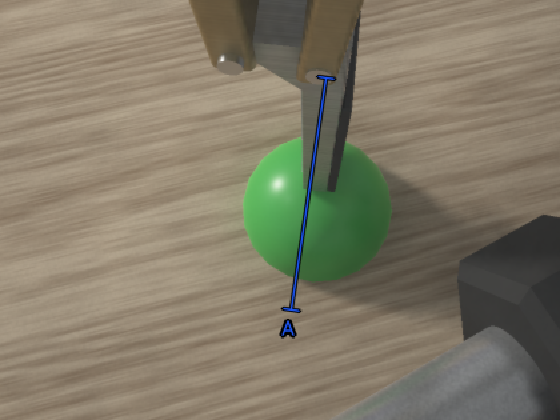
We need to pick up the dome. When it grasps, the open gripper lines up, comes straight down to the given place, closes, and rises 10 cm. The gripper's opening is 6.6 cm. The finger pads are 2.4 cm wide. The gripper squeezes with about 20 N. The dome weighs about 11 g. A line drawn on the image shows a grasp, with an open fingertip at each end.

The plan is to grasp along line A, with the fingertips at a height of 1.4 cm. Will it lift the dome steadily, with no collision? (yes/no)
no
